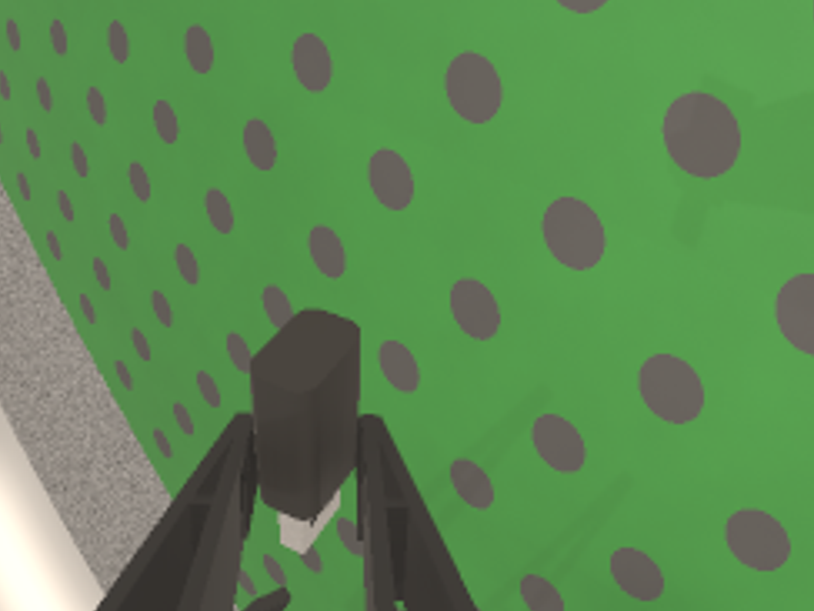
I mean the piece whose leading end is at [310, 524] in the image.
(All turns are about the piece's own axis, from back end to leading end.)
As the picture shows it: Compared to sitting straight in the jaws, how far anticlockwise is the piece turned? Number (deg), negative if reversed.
-29
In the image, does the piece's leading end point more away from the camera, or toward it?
away
